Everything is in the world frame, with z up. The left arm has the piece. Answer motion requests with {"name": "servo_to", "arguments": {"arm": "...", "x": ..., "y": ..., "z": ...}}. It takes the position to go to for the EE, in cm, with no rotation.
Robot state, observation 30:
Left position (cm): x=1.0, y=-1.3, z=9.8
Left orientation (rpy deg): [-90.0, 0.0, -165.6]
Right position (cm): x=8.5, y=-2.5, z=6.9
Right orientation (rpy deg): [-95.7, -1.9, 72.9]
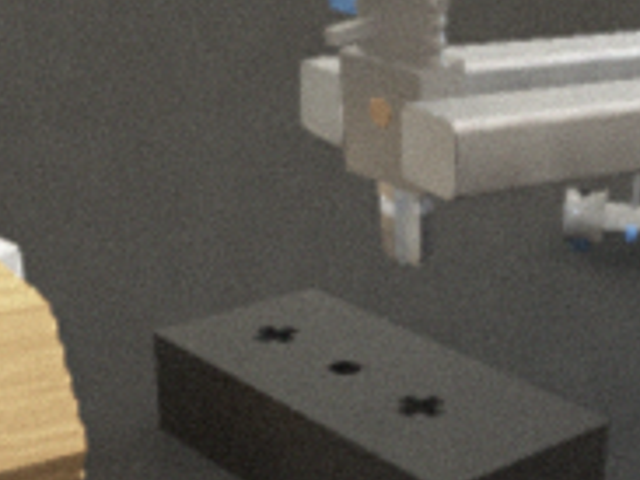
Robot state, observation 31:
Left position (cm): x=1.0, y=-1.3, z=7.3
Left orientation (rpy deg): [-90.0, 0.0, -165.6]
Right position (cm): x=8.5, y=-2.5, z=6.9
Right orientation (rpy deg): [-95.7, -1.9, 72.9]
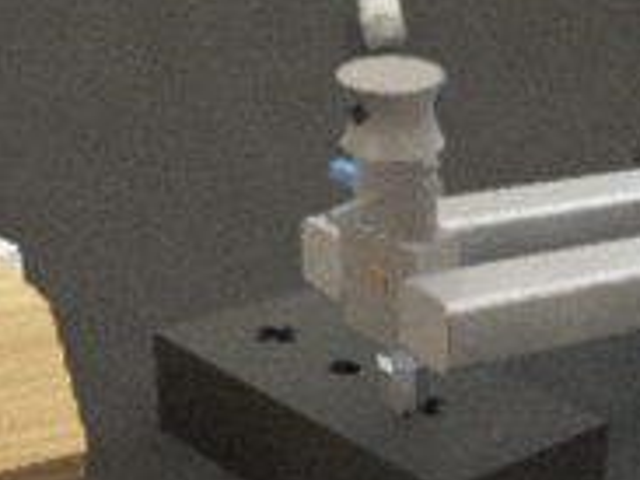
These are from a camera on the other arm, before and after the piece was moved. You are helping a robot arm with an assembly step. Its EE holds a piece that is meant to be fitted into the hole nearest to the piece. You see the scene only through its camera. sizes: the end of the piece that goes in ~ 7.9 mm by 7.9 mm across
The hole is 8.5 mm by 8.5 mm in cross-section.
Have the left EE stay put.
{"name": "servo_to", "arguments": {"arm": "left", "x": 1.0, "y": -1.3, "z": 7.3}}
